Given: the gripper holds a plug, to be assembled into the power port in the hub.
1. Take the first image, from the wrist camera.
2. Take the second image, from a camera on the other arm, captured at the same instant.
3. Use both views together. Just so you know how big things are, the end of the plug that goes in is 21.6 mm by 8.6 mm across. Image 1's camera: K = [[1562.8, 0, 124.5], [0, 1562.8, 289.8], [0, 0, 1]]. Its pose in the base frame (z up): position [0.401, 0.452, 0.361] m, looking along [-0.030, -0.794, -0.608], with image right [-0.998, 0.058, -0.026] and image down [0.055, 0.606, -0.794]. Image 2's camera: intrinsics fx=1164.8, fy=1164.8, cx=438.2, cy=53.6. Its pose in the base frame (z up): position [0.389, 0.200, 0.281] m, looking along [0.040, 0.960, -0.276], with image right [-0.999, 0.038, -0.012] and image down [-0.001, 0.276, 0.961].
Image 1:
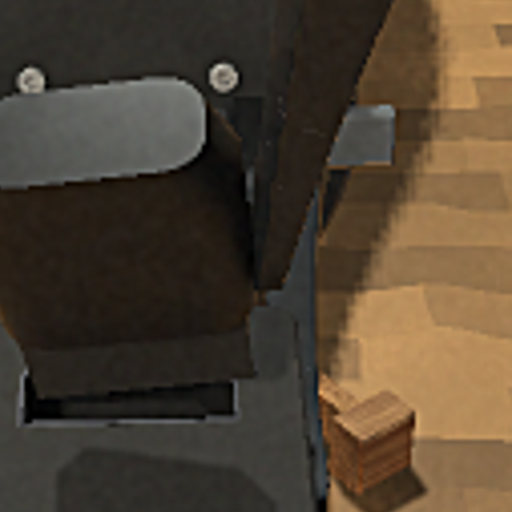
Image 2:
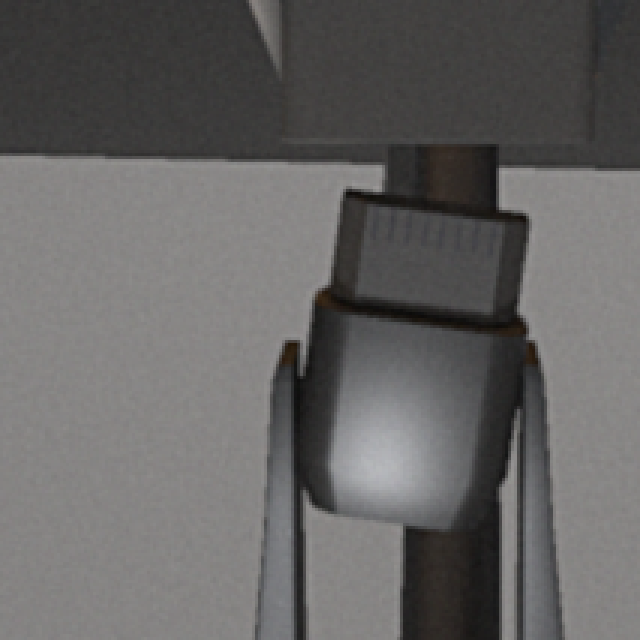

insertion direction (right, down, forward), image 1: [0.01, 0.57, 0.82]
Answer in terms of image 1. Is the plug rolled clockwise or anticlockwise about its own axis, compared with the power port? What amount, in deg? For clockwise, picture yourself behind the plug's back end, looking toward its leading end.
0°
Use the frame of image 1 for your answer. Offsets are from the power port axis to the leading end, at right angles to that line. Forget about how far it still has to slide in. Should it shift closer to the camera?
No
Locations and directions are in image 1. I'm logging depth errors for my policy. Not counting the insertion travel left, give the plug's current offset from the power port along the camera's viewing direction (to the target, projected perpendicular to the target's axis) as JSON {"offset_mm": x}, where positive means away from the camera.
{"offset_mm": -1.5}
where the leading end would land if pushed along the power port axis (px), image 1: x=145, y=395
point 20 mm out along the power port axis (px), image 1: x=127, y=272
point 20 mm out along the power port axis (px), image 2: x=420, y=312
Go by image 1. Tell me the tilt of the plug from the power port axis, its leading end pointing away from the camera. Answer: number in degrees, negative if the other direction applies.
0
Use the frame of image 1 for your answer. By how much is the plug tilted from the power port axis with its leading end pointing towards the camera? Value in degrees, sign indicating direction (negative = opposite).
0
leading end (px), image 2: x=436, y=206
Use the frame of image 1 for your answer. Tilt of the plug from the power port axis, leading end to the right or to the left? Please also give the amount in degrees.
right, 8°
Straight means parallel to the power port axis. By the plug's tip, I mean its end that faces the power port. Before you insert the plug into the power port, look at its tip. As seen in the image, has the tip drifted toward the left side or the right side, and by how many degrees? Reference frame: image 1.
The right side, 8 degrees
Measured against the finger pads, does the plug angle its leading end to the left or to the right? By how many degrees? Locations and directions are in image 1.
right, 8°
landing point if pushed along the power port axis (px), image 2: x=436, y=134
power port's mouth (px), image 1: x=128, y=383
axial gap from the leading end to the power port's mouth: 8.2 mm
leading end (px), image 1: x=145, y=352
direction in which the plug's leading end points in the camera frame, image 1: [0.15, 0.56, 0.82]
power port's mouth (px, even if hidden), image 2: x=420, y=135
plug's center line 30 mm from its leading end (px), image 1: x=97, y=166
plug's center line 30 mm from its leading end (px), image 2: x=399, y=464
